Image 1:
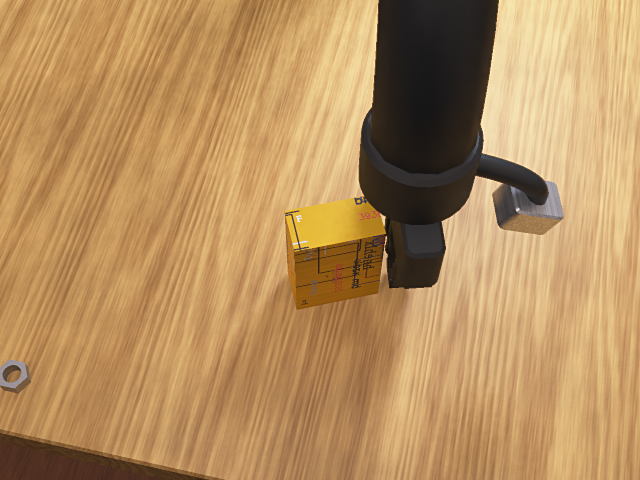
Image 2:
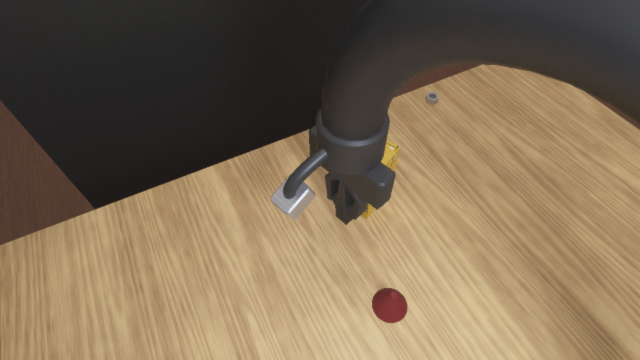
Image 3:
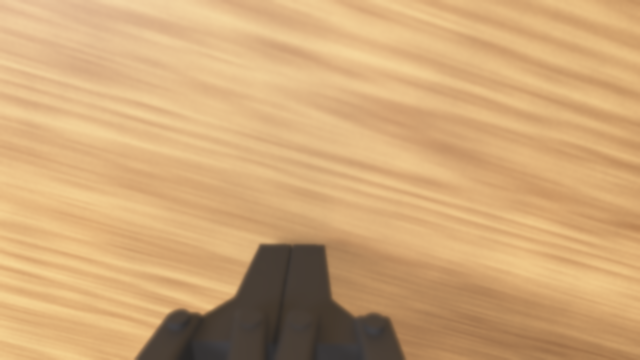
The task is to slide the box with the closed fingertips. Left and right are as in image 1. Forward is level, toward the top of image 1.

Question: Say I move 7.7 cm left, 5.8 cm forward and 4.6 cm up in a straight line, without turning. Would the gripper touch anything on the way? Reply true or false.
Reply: true
